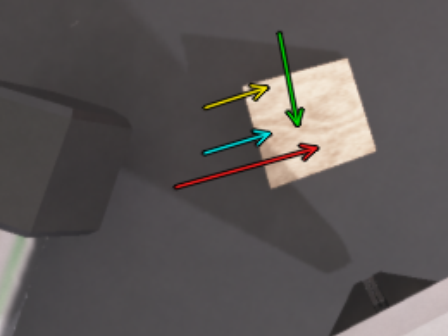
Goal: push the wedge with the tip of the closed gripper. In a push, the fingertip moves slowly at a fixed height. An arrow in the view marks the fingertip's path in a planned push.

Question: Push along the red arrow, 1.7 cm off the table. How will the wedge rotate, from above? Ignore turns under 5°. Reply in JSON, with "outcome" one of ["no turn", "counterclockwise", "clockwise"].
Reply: {"outcome": "counterclockwise"}

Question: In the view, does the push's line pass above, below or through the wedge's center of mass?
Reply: Below it

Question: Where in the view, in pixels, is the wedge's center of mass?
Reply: (297, 123)

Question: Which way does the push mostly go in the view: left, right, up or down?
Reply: right

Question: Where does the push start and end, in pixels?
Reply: From (175, 187) to (315, 148)
